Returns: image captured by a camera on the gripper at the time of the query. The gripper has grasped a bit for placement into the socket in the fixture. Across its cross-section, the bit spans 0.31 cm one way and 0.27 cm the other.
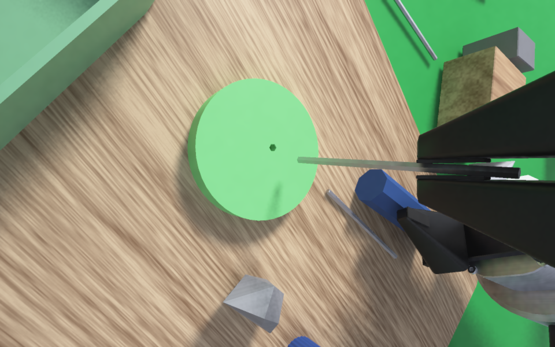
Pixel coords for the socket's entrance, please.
(272, 147)
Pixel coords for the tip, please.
(299, 159)
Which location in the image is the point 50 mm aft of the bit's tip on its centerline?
(416, 166)
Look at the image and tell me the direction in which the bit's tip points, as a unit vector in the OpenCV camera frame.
[-0.65, -0.08, 0.76]
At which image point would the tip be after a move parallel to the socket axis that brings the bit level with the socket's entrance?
(286, 160)
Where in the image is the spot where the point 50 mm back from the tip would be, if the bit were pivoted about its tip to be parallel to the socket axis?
(405, 151)
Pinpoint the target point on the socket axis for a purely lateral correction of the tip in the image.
(285, 145)
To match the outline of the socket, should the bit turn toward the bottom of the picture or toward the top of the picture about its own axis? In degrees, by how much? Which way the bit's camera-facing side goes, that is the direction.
Can't tell exactly from this view: probably between 9 degrees up and 30 degrees down. I'd look again from closer, or from another side.
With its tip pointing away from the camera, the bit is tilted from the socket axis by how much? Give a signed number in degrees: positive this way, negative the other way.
-7
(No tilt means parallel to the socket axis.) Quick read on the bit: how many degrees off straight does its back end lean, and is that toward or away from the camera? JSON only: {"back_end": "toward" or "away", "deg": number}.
{"back_end": "away", "deg": 7}
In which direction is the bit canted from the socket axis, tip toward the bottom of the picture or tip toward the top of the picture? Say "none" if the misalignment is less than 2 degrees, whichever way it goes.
up
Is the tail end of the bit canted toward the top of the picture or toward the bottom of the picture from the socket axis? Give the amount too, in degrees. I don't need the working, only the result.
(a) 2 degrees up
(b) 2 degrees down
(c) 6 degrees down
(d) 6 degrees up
c
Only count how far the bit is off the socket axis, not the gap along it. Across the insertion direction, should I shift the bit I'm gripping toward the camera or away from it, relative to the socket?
I should shift it toward the camera.
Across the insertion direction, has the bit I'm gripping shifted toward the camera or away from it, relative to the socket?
It has shifted away from the camera.
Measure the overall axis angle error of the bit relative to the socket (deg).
9 degrees
